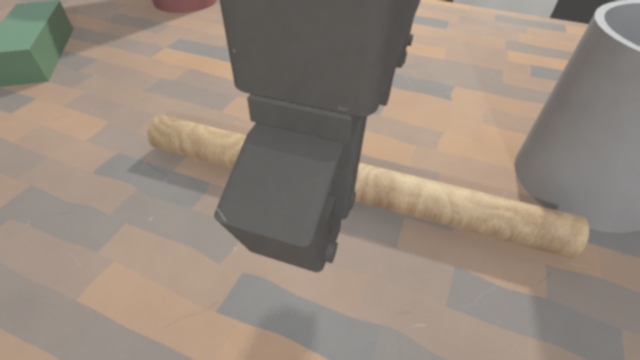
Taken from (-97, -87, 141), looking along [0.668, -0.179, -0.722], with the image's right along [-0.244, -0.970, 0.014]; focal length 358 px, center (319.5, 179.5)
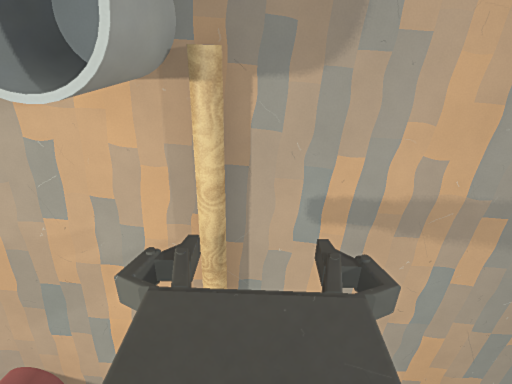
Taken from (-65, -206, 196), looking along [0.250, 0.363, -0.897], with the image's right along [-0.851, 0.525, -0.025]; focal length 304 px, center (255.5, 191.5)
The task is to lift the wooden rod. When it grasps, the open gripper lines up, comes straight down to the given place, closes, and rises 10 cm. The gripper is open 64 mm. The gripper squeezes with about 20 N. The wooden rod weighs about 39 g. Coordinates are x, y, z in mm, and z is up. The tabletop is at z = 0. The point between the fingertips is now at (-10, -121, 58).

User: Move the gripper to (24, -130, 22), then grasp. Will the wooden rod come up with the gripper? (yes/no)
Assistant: no

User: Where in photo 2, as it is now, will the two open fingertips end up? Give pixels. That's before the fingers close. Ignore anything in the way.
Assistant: (161, 224) and (256, 227)
